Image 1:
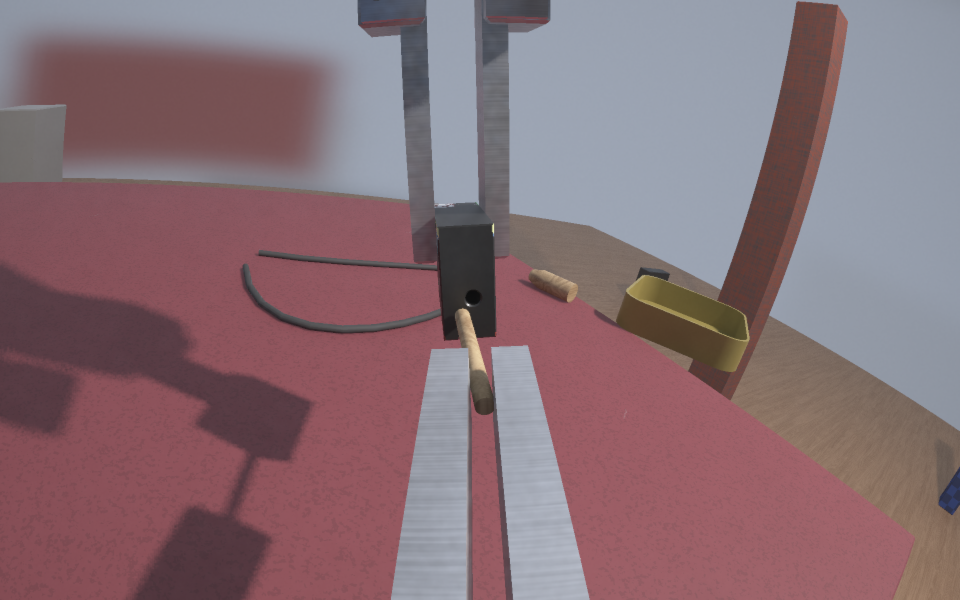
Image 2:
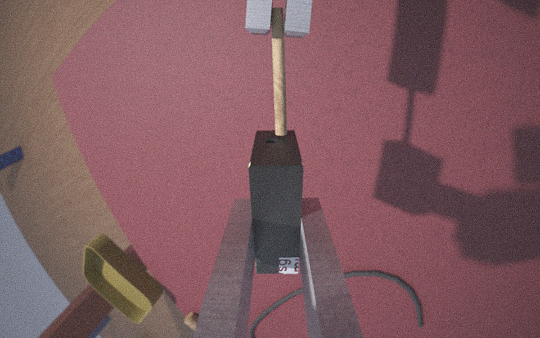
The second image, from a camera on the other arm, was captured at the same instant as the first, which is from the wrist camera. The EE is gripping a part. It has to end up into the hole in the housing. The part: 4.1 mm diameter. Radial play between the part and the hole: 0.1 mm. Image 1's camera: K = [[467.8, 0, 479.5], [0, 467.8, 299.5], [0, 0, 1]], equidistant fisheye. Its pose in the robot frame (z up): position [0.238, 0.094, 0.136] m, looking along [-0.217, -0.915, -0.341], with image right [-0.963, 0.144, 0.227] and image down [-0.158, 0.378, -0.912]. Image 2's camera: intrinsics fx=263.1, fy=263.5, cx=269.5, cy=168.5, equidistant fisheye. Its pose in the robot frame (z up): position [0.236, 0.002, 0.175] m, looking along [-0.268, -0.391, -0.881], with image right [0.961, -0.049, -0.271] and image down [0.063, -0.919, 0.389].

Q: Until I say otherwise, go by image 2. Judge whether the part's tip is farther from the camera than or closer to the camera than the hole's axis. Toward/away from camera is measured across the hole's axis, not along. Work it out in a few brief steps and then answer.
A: Image 2: leading end at (281, 133), hole at (271, 140)
Image 1: leading end at (462, 315), hole at (473, 298)
Let g be the gap along the axis, d the offset away from image 2's camera, and s the offset to the right in image 2
s ≈ 3.3 mm
In image 2 it looks 2.4 mm out along the axis: 0.94 g + 0.34 d - 0.01 s = 2.4
In image 1 it looks 3.7 mm out along the axis: 0.35 g + 0.91 d - 0.23 s = 3.7
Solving: g = 0.9 mm, d = 4.5 mm
Answer: Farther

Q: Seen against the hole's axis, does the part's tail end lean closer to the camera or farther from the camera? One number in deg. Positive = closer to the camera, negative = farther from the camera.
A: -2

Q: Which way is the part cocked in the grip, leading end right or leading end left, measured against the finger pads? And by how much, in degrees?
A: Right, 7°
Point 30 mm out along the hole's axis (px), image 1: (487, 344)
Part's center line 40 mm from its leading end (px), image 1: (482, 394)
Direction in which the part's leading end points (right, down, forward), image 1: [-0.13, -0.37, 0.92]
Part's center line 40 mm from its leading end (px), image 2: (277, 20)
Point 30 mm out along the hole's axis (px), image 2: (269, 51)
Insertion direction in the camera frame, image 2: [0.02, 0.90, 0.44]
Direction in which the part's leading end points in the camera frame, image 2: [0.04, 0.91, 0.40]
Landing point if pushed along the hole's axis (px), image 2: (281, 136)
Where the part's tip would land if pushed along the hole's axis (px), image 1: (461, 314)
